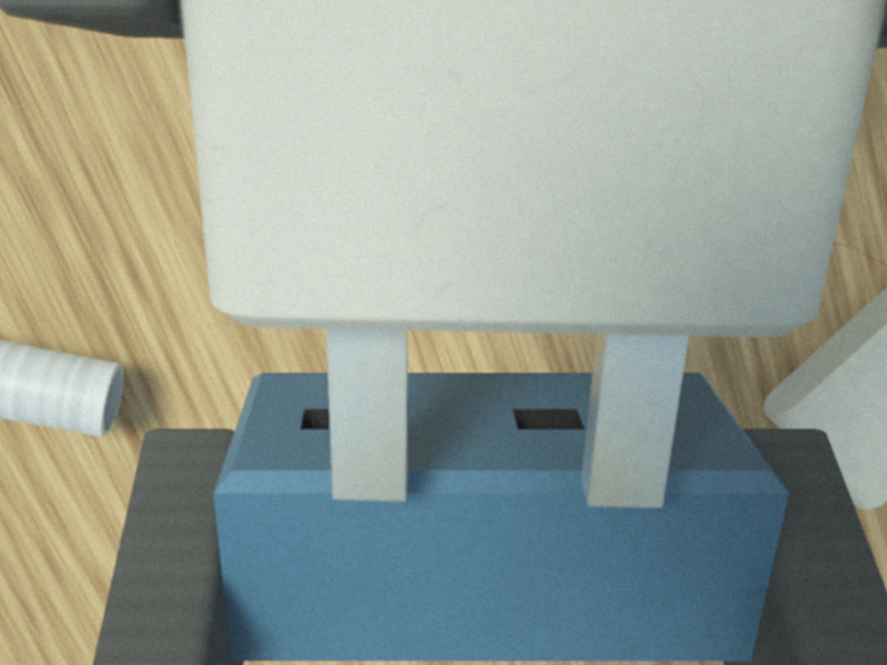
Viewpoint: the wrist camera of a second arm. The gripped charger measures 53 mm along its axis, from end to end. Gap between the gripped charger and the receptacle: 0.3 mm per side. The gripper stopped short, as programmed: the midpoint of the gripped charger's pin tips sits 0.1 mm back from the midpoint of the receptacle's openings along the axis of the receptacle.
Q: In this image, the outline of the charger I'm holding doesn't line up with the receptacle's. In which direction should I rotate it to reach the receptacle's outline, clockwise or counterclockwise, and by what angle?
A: Counterclockwise, 3°.
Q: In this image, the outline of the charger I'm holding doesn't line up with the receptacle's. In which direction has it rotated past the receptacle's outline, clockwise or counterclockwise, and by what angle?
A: Clockwise, 3°.
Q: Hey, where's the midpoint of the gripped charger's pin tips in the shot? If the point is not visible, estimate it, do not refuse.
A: (494, 495)
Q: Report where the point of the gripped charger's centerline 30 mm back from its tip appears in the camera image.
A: (514, 153)
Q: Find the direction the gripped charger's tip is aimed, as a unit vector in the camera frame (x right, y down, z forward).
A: [0.00, 0.90, 0.43]
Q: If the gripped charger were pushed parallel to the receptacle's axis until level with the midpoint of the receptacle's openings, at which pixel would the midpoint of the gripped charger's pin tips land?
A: (494, 496)
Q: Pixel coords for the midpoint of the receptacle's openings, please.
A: (441, 418)
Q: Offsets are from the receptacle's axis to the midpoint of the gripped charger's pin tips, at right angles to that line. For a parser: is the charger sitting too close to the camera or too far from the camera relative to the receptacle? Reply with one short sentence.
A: It is too close to the camera.
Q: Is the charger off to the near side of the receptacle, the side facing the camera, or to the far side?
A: near
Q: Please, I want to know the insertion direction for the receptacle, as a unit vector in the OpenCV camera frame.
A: [0.00, 0.90, 0.43]
